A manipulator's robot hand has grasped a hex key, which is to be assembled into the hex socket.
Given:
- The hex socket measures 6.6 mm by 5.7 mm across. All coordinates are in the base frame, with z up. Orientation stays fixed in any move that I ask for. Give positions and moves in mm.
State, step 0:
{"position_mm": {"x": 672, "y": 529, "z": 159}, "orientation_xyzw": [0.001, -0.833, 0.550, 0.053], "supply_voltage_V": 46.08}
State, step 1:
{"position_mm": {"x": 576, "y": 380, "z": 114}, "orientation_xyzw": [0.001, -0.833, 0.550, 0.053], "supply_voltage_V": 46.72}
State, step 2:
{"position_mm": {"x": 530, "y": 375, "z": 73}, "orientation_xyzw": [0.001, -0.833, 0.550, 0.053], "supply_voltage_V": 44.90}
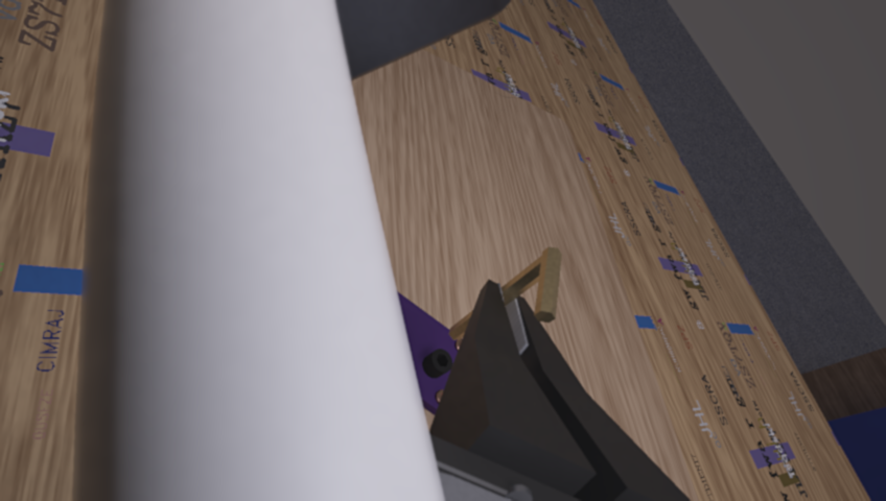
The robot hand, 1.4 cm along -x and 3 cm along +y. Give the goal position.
{"x": 516, "y": 405, "z": 73}

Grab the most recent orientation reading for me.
[0.001, -0.833, 0.550, 0.053]
